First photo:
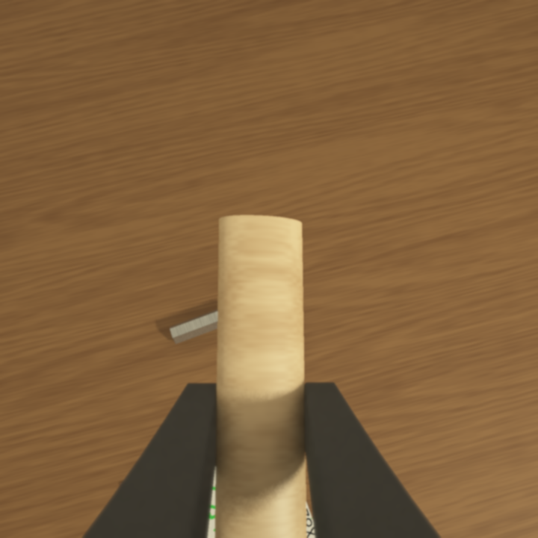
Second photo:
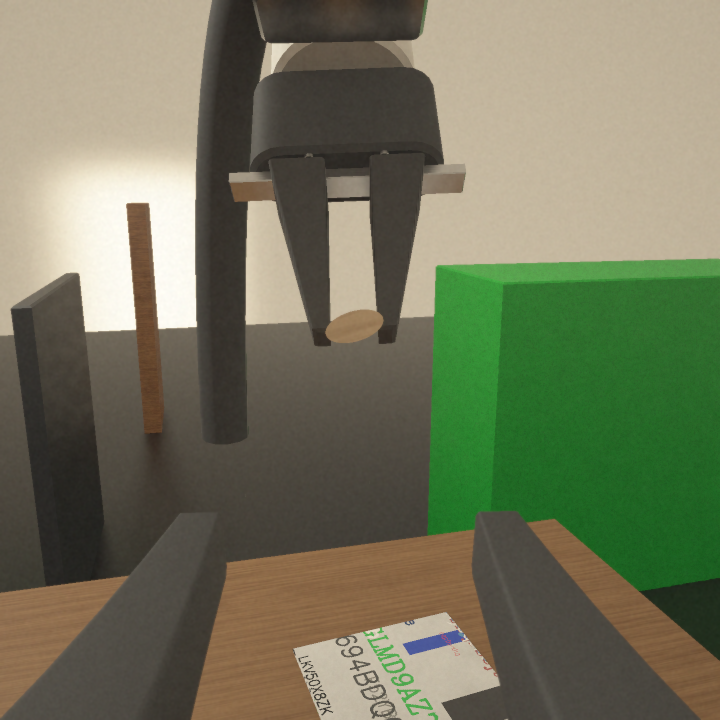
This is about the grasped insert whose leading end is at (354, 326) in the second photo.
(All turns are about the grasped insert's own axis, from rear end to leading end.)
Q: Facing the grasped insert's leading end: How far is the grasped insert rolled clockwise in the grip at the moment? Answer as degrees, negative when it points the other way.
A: -14.0

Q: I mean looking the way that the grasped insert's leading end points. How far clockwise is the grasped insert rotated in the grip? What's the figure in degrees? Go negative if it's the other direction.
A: 14.0
